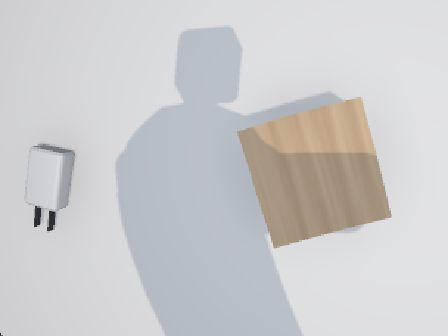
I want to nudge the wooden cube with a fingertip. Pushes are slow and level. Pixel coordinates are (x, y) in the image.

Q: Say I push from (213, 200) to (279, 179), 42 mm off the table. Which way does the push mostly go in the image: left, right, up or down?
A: right

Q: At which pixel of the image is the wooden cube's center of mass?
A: (316, 167)

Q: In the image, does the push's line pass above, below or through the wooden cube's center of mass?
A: Through it

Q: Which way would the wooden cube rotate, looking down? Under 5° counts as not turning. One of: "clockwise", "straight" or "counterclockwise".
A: straight
